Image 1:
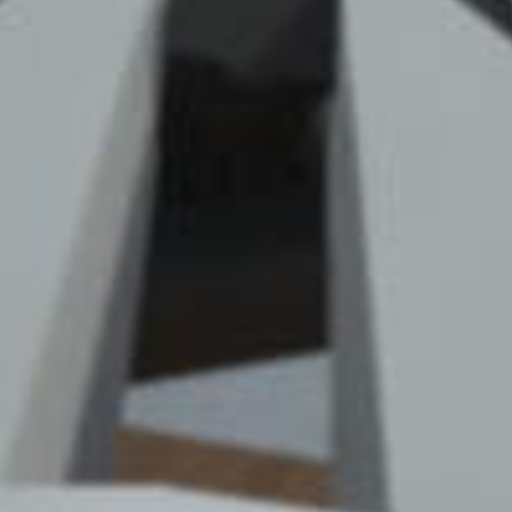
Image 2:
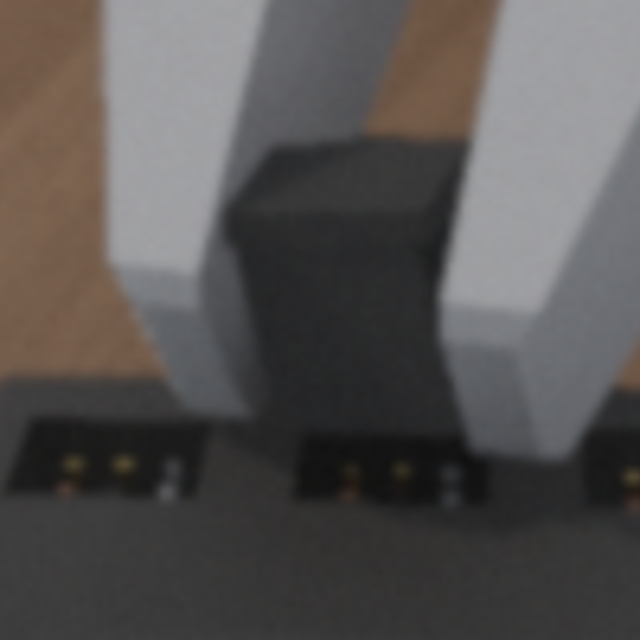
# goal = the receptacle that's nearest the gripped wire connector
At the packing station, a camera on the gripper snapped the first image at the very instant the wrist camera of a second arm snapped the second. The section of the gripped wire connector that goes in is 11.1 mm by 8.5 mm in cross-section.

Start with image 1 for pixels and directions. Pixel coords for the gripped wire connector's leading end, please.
(225, 117)

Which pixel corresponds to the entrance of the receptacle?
(226, 144)

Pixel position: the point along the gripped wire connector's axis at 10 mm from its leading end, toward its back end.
(248, 48)

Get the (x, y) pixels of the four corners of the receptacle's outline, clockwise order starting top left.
(149, 108), (283, 86), (306, 182), (165, 205)

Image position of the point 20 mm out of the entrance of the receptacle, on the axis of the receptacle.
(222, 11)

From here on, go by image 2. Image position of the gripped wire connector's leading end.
(392, 397)

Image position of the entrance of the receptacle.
(392, 463)

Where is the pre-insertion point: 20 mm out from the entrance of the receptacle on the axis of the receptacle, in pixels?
(392, 152)

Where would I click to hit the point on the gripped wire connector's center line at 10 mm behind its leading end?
(359, 245)

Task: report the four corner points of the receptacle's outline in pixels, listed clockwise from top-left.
(302, 422), (488, 426), (489, 506), (290, 501)

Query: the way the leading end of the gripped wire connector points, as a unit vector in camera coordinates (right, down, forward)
[0.20, 0.88, 0.42]

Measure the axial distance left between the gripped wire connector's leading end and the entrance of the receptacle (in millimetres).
4.5

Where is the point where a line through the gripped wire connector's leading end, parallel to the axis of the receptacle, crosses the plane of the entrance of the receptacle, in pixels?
(392, 463)

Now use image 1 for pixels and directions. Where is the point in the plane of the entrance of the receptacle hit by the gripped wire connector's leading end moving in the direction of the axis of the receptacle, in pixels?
(226, 144)

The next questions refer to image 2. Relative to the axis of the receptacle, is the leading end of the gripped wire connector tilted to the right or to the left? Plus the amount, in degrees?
11° right

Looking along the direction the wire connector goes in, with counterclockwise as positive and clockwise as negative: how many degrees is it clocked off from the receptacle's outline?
-18°

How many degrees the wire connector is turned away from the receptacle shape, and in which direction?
18° clockwise

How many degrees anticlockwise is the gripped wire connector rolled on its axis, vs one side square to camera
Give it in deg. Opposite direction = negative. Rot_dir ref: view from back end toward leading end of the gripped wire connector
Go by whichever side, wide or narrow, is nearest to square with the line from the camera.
-26

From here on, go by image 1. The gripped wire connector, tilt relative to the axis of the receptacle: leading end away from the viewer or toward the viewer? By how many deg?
2° toward

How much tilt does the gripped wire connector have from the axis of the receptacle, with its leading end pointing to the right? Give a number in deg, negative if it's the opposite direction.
-11

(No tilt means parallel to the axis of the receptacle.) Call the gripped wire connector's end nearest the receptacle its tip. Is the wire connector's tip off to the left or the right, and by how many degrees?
The left, 11°
